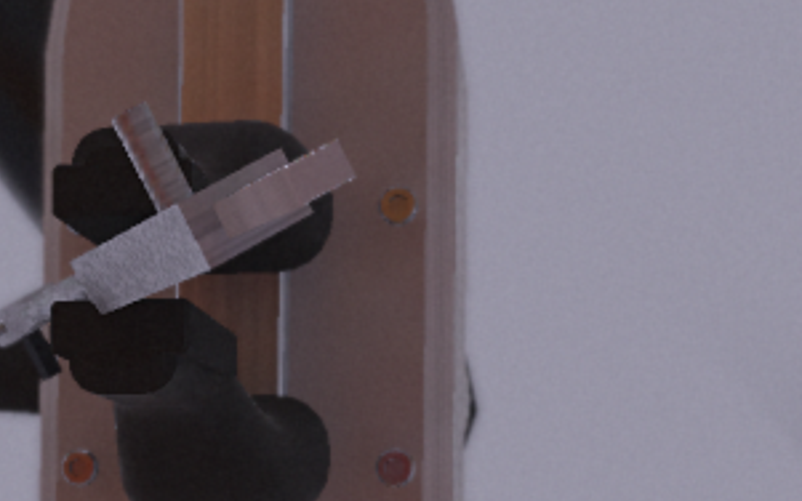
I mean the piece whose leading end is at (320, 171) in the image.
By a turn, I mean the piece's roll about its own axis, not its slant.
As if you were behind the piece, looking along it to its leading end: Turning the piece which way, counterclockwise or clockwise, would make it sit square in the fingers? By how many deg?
30 degrees counterclockwise
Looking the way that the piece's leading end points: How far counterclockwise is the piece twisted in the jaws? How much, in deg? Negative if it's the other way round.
-30
